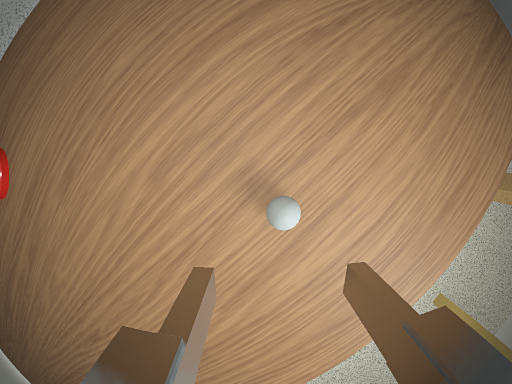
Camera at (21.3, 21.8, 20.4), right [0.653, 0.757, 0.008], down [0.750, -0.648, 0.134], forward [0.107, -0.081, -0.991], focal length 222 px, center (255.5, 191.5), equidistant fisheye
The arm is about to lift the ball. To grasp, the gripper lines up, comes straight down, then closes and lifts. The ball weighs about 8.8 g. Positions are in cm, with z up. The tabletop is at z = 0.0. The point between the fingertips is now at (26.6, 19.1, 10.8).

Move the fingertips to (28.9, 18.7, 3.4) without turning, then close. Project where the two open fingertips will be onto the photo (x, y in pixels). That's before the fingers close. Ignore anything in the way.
(245, 256) and (323, 254)

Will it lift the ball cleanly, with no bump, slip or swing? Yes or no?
No

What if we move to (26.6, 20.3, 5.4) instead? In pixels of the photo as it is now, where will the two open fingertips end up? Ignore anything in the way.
(240, 234) and (330, 232)

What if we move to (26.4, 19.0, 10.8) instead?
(211, 280) and (341, 276)
